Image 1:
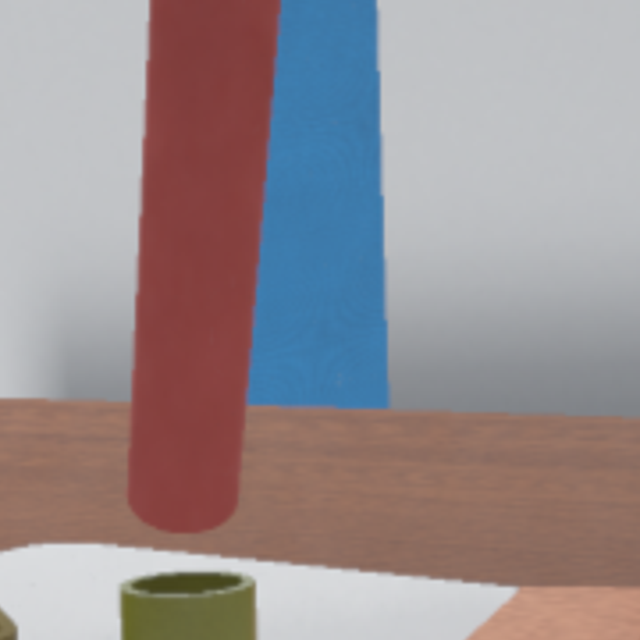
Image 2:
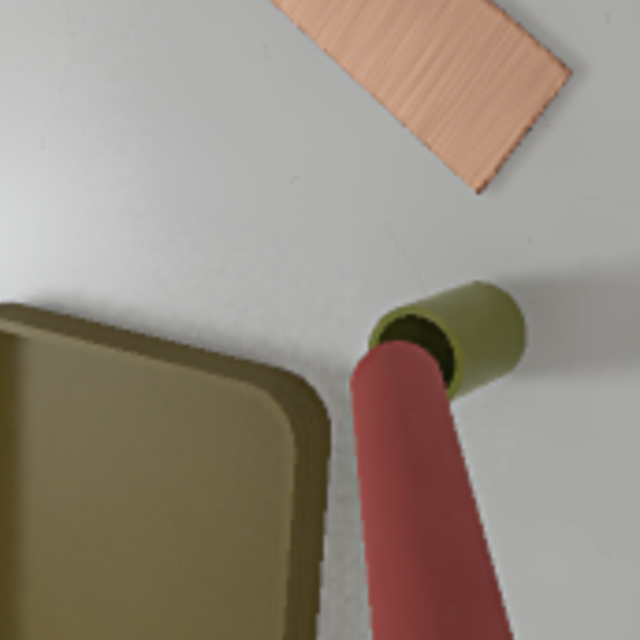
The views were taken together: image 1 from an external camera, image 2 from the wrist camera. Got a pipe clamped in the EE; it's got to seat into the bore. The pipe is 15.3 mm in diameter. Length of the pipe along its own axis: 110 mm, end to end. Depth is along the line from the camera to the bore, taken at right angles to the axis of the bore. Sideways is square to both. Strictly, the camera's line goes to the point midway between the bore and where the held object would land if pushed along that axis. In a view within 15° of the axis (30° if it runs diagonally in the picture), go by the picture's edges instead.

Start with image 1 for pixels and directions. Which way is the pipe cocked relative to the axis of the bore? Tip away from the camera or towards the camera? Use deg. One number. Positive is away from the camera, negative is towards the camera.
33

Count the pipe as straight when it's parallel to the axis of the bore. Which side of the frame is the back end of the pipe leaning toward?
Right

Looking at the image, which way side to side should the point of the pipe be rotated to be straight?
Right

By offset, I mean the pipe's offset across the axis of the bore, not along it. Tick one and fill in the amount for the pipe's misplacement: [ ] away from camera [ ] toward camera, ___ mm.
Toward camera, 3.7 mm

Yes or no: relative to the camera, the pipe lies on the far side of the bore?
No

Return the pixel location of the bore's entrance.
[186, 583]

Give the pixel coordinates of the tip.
[182, 496]

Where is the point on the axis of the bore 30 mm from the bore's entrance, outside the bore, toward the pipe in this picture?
[177, 370]

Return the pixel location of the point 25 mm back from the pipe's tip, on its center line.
[191, 354]

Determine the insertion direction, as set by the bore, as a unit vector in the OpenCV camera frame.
[0.07, 0.98, 0.20]

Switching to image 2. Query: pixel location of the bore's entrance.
[414, 359]

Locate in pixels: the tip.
[396, 385]

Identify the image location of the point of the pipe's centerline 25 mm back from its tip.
[406, 443]

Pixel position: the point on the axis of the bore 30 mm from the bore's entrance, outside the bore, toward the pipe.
[324, 398]

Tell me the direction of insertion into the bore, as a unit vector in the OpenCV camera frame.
[0.54, -0.19, 0.82]

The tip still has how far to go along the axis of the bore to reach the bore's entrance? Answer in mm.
12.9 mm

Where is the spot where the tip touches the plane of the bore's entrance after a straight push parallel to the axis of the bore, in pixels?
[432, 368]

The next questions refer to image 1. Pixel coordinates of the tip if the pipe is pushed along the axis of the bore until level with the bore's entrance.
[186, 588]

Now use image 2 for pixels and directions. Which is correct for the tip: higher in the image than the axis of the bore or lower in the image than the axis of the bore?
lower

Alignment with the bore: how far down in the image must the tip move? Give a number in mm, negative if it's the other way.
-2.7
